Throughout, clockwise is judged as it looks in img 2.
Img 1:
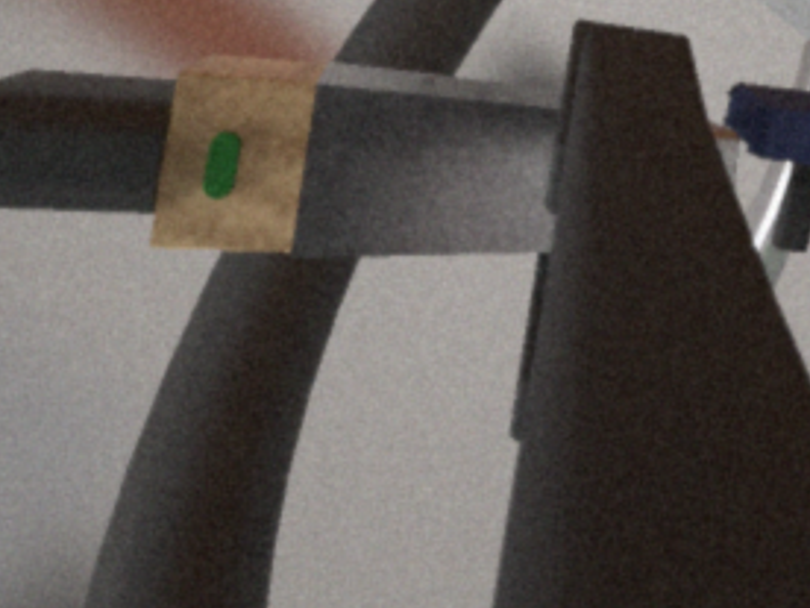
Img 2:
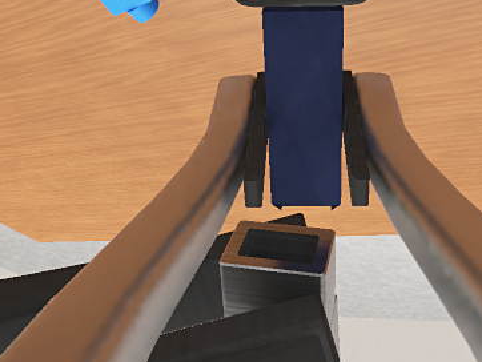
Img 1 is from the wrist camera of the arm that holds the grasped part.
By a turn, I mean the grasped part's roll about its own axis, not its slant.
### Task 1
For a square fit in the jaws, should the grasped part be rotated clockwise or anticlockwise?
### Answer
Anticlockwise
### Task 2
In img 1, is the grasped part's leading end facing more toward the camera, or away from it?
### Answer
Away
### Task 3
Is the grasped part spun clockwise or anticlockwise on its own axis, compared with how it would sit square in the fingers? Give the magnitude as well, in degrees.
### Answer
17 degrees clockwise
